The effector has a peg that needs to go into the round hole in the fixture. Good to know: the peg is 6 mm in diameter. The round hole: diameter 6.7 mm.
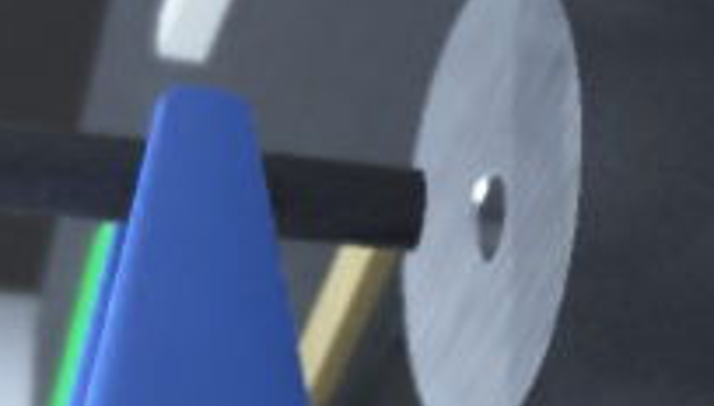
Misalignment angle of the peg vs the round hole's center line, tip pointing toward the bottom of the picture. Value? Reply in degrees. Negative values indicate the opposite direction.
-1
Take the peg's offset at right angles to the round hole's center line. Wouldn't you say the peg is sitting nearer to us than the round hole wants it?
Yes
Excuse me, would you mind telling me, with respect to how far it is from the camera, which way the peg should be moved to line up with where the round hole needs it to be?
Farther from the camera
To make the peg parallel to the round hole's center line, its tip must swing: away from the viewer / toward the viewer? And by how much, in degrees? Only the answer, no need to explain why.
Away, 5 deg
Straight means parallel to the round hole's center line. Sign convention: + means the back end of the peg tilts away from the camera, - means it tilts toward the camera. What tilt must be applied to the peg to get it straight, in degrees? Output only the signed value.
-5
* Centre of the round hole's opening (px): (487, 217)
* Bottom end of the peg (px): (416, 210)
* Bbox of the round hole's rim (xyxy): [472, 173, 503, 260]
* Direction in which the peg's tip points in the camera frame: [0.98, 0.12, 0.16]
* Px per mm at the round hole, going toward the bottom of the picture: 13.0
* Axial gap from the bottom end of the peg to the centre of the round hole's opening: 8.8 mm
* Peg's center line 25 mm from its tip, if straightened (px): (62, 166)
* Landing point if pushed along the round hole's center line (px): (532, 224)
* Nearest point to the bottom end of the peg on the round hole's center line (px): (379, 203)
